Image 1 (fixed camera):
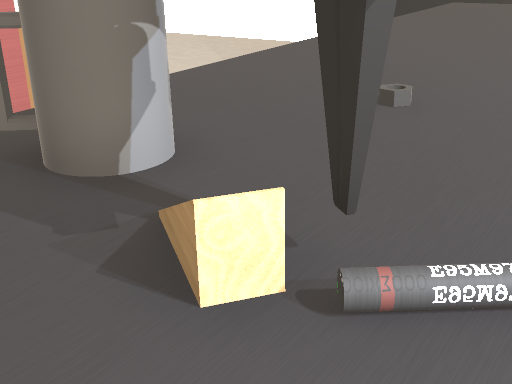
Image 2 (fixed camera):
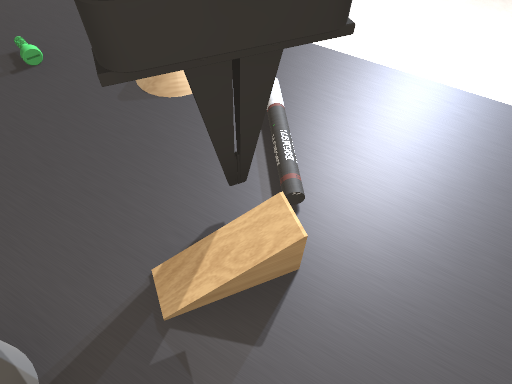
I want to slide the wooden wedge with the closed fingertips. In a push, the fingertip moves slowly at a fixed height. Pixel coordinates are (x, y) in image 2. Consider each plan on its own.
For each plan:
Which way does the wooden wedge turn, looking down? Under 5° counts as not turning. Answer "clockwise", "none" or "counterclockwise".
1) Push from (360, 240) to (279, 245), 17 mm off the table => none
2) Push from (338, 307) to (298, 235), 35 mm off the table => counterclockwise
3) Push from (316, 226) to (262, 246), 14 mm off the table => none
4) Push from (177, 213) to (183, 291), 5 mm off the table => counterclockwise
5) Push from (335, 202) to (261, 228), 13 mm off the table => counterclockwise
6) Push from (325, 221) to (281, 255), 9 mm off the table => clockwise
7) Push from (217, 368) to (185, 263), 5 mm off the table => clockwise
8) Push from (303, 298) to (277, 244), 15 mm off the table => counterclockwise
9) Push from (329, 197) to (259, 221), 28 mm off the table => counterclockwise
